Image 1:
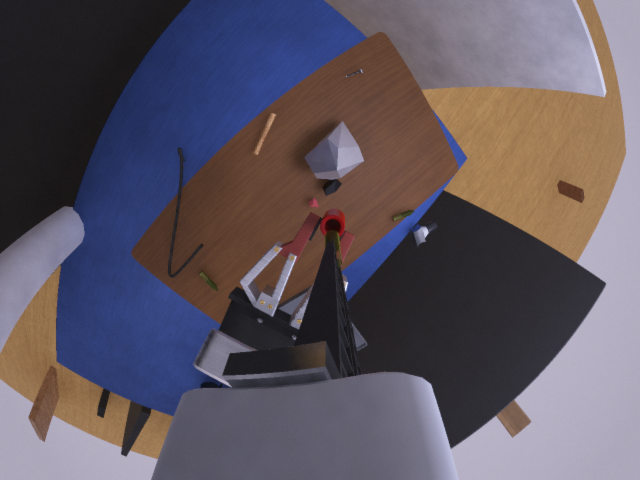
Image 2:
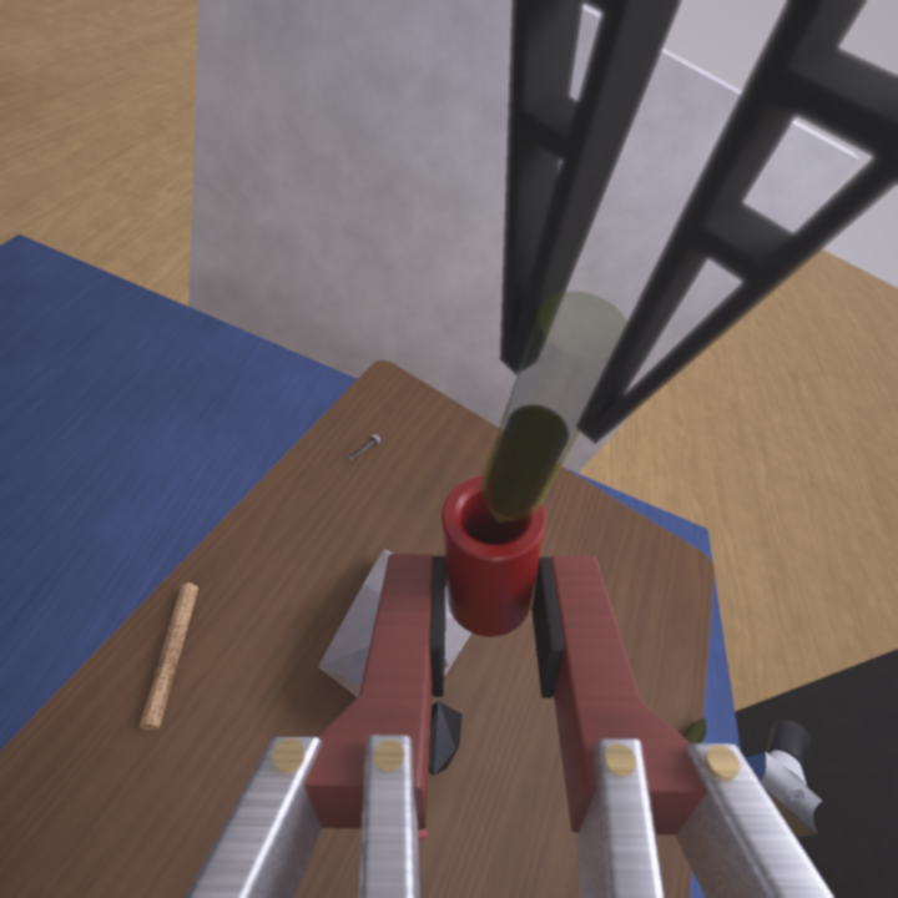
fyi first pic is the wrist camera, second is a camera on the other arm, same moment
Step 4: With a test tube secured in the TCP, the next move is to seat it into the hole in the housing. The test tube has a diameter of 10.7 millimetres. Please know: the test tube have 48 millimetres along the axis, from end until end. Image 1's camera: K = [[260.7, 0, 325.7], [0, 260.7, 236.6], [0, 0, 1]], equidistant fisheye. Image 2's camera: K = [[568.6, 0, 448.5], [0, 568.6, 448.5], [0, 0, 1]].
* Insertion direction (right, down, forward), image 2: [0.03, 0.66, 0.75]
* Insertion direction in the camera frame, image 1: [0.08, -0.25, 0.97]

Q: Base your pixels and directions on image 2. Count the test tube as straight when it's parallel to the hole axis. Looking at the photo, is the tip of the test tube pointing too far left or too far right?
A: It's pointing too far left.

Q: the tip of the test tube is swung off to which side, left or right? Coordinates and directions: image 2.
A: left
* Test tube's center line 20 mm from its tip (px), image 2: (526, 456)
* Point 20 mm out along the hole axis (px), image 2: (497, 443)
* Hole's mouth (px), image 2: (493, 513)

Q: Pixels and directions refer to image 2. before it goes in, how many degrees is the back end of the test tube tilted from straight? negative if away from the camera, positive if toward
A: +6°

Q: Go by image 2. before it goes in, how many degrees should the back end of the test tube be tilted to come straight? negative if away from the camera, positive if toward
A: -6°
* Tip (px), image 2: (500, 515)
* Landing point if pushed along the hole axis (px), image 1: (332, 230)
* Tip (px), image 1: (331, 231)
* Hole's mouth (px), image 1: (332, 227)
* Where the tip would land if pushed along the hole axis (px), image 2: (500, 525)

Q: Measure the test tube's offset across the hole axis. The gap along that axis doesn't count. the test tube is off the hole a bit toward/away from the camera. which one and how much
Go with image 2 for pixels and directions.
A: toward, 2.5 mm

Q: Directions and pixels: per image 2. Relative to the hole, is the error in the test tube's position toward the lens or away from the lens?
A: Toward the lens

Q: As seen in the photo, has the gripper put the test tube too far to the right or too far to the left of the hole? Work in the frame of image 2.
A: It has put it too far to the right.

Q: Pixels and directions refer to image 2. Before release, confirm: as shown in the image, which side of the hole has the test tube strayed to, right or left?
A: Right
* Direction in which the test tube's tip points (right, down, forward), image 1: [0.00, -0.42, 0.91]
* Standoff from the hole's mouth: 3.1 mm
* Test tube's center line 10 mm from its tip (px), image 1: (332, 236)
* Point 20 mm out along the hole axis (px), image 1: (330, 232)

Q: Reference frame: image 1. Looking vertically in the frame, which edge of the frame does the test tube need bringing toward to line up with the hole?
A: The top edge

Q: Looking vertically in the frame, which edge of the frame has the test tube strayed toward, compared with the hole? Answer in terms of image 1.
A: The bottom edge
